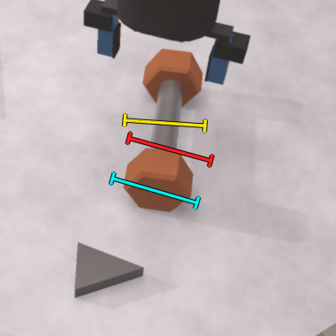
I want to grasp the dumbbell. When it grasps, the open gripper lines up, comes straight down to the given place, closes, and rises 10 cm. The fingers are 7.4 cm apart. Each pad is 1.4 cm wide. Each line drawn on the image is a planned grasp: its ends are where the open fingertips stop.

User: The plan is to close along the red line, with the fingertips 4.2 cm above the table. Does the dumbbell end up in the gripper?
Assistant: No
